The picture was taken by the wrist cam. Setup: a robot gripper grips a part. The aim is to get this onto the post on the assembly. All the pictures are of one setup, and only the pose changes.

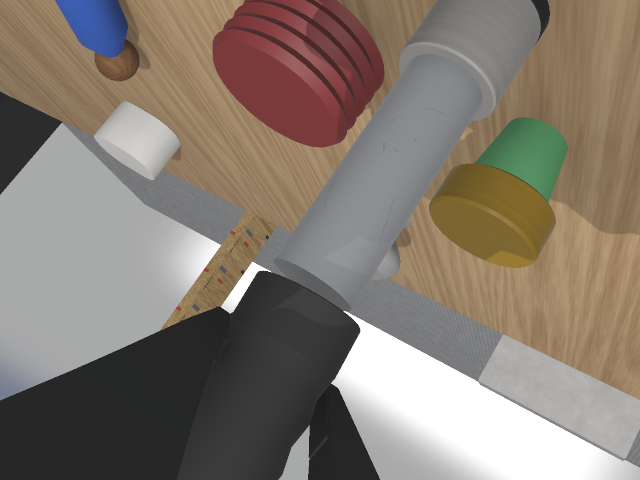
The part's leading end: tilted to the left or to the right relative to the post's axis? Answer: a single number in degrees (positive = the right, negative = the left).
-3
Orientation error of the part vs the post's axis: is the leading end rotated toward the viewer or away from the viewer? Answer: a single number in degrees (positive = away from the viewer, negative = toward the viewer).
0
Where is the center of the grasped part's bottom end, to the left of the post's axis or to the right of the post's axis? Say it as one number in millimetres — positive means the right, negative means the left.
1.5
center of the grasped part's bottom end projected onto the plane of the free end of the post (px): [320, 284]
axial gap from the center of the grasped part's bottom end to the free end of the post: 4.7 mm

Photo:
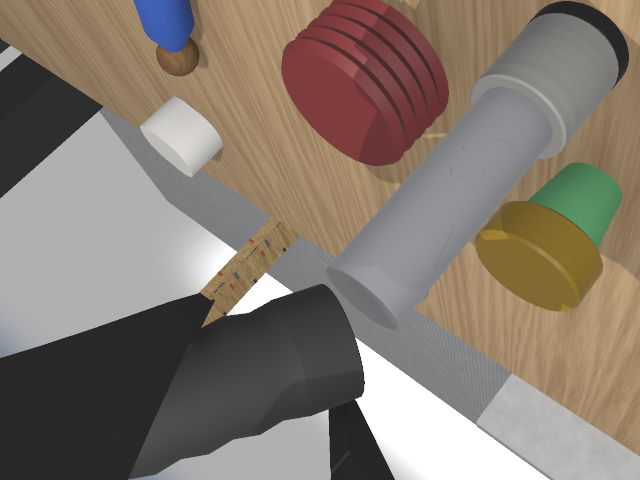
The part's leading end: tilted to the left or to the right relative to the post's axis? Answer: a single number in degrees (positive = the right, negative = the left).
29
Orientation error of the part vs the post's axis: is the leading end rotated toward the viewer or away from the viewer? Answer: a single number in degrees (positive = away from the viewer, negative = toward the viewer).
5
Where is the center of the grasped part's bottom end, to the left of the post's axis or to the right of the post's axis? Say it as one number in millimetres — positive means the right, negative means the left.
2.4
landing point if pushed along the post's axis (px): [372, 301]
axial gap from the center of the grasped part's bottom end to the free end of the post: 11.5 mm

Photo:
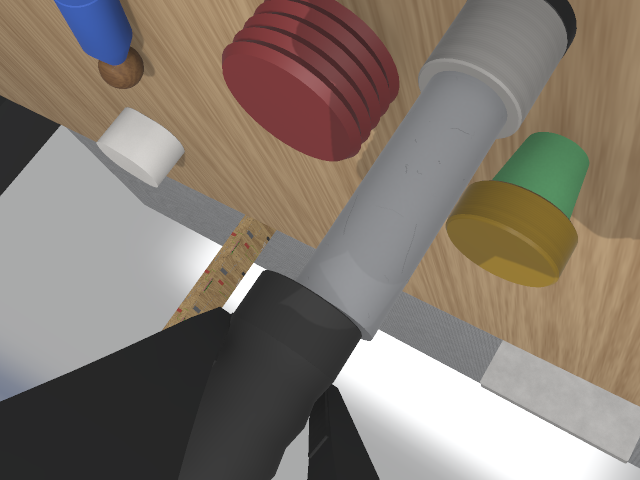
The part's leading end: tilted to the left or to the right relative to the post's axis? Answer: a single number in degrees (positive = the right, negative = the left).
0
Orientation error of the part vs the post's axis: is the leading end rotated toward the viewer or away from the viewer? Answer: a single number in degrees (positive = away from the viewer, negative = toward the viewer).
0
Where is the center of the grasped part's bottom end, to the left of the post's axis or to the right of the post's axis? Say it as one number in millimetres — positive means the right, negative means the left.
-4.8
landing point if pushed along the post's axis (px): [313, 301]
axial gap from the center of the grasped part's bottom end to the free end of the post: 0.6 mm

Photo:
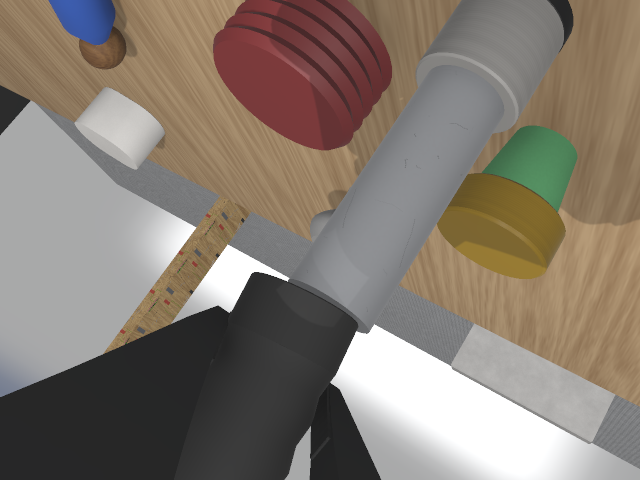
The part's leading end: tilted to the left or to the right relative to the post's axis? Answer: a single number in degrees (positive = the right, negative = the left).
-7
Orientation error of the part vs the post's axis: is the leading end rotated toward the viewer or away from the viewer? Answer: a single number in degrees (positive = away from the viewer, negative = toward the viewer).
-2
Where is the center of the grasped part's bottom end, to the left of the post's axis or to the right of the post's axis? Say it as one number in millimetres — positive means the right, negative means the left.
-5.2
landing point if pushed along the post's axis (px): [309, 293]
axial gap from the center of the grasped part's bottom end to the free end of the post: 1.8 mm

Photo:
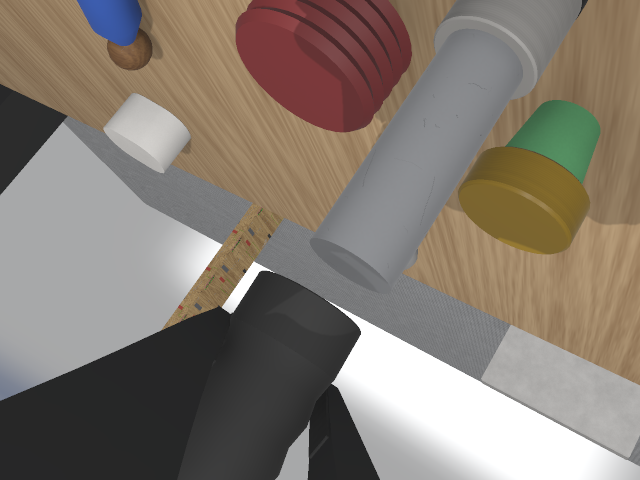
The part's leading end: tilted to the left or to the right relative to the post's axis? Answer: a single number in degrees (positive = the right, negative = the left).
-2
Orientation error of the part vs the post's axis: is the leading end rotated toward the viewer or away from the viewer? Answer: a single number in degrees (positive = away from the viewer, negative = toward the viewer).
0
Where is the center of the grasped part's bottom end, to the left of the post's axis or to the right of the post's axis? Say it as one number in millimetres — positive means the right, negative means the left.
-3.0
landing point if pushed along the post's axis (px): [338, 260]
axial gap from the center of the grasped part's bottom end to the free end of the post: 11.8 mm
